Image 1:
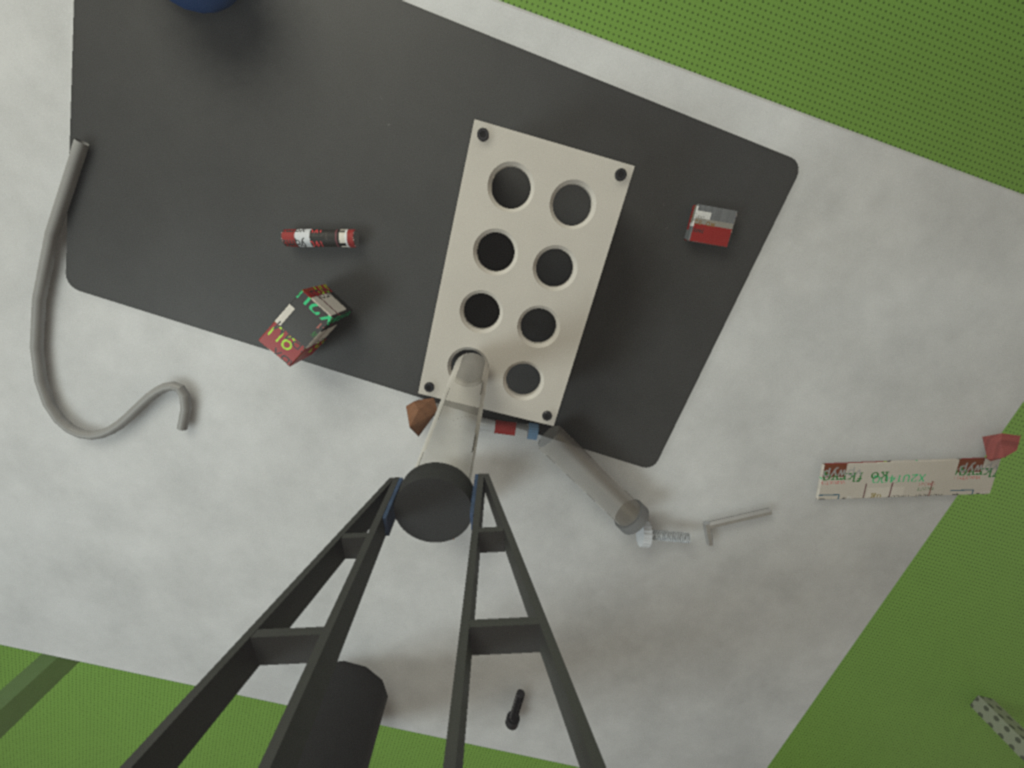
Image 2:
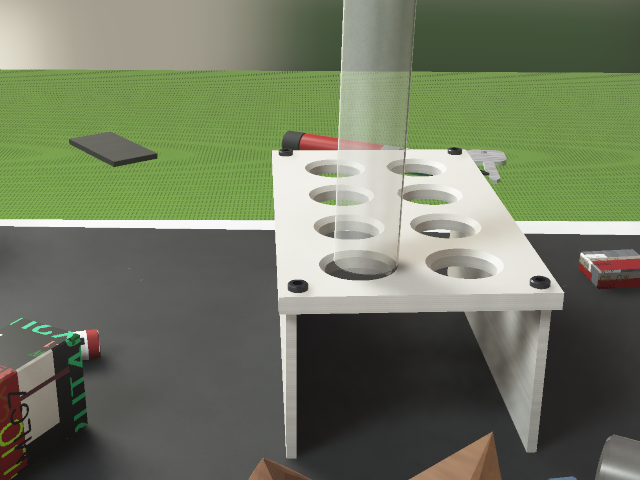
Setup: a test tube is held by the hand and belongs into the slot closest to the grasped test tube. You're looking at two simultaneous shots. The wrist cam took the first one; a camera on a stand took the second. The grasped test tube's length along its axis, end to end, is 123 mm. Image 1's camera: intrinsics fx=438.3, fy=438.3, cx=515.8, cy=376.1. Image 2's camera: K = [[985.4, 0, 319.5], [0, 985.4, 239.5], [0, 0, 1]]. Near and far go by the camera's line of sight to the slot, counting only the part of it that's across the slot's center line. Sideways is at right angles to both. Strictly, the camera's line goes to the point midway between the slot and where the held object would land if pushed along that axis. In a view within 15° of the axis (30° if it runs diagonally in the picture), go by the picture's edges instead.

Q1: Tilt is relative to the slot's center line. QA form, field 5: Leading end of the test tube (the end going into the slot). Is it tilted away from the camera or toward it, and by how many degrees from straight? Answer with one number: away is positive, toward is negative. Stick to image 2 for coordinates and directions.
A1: 3.2°
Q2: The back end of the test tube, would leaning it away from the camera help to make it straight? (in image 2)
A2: Yes
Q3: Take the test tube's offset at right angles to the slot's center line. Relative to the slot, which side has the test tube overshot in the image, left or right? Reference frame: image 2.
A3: Right
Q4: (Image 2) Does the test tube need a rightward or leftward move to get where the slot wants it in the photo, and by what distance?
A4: Leftward, 2 mm
